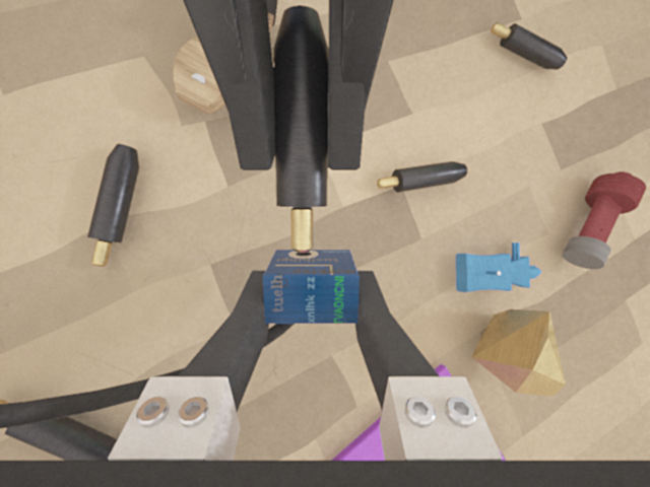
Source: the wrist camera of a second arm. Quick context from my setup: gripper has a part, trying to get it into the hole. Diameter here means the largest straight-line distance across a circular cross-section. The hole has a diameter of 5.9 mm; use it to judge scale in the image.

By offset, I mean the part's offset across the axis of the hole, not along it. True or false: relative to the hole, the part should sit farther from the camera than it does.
True
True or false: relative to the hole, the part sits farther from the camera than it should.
False
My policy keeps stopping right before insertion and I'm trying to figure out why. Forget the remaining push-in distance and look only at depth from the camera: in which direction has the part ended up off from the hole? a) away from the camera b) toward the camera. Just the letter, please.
b
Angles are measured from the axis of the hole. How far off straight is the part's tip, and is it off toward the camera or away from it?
6°, toward the camera
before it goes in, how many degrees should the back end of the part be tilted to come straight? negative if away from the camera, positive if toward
+6°
